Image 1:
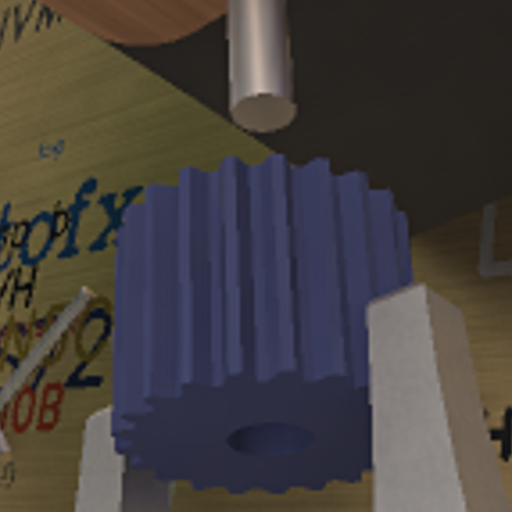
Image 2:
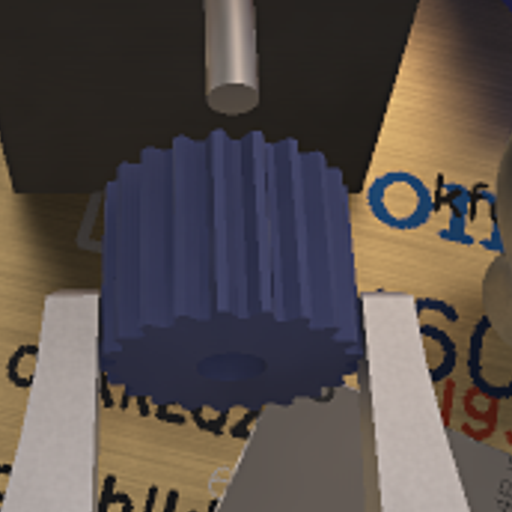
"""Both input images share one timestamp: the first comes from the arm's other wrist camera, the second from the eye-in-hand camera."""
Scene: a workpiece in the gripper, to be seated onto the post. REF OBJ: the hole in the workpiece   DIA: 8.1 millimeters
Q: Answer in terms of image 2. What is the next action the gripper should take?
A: Shift the workpiece 1.4 mm to the right. Then push it straight on.
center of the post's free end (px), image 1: [263, 113]
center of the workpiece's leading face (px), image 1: [262, 239]
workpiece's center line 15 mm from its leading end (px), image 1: [268, 372]
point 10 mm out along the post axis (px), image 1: [267, 190]
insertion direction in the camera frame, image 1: [-0.01, -0.91, 0.42]
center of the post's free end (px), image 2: [233, 99]
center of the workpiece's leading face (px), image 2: [225, 200]
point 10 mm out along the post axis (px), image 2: [235, 163]
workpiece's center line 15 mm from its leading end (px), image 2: [229, 311]
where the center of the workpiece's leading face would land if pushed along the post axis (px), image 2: [222, 100]
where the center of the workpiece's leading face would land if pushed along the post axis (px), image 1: [256, 119]

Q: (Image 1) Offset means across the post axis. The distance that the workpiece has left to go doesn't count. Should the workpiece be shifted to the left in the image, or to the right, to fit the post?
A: It should be shifted to the right.

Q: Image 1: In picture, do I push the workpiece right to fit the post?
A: Yes
